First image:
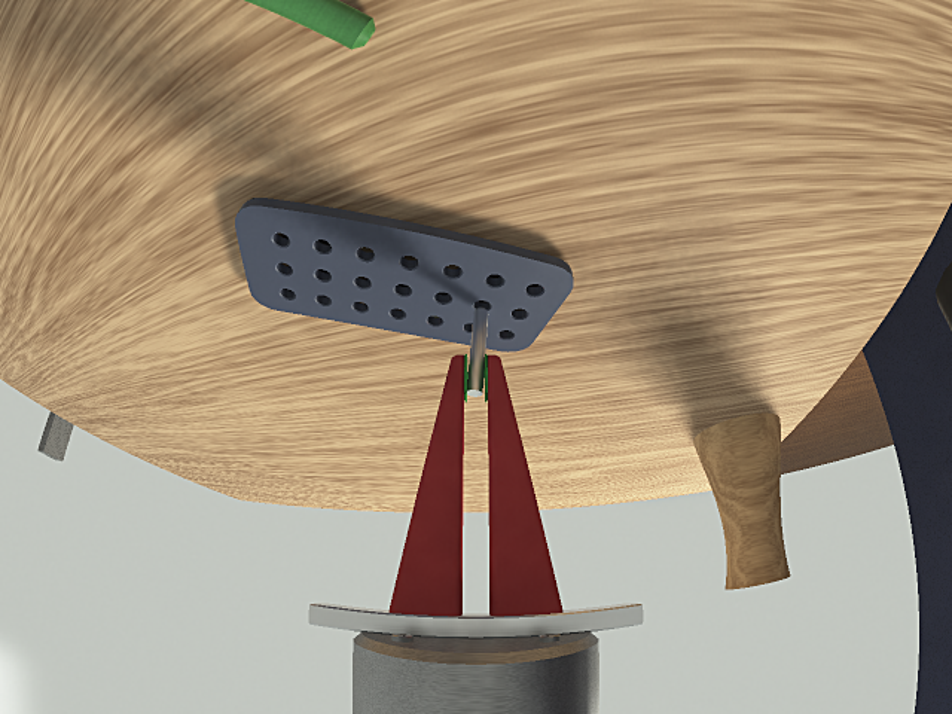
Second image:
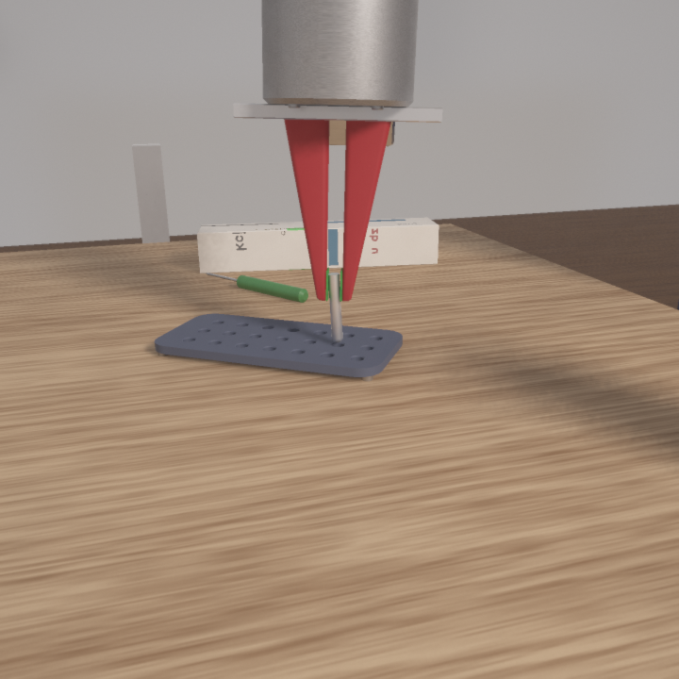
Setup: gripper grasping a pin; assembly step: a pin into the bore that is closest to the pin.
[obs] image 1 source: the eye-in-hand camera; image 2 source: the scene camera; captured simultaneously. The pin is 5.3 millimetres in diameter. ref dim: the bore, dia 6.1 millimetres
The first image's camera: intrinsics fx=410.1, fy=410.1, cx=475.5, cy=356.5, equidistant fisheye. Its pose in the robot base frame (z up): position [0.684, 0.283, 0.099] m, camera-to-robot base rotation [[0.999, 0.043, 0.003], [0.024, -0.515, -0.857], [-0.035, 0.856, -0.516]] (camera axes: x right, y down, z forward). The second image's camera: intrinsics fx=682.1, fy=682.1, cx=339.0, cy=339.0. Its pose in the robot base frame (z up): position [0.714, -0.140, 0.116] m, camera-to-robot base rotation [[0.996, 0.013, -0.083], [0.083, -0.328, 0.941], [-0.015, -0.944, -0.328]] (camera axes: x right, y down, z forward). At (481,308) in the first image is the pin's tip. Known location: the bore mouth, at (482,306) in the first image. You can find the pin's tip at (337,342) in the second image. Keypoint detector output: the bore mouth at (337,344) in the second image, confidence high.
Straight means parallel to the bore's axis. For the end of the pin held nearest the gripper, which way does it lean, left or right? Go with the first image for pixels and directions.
left

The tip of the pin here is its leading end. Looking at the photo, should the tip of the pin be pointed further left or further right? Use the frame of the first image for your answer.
It should be pointed further left.
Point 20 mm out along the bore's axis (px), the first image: (480,353)
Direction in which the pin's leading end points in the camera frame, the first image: [0.07, -0.86, 0.50]
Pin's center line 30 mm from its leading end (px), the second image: (334,281)
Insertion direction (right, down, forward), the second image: [0.01, 0.94, 0.33]
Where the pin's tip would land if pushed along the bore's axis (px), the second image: (337,344)
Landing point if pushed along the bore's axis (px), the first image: (481,306)

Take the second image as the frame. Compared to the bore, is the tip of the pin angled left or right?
Right.
